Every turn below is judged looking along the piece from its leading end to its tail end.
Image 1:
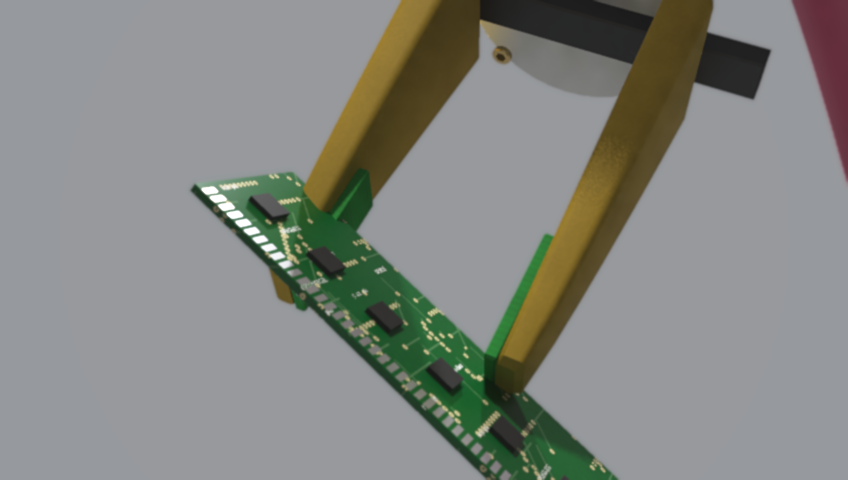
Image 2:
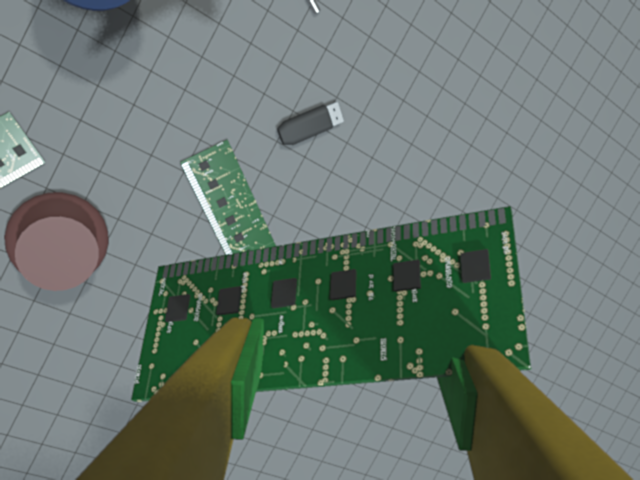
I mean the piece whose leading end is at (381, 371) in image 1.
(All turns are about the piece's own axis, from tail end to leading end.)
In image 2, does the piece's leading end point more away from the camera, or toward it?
away

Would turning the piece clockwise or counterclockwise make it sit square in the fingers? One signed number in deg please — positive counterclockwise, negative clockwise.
23
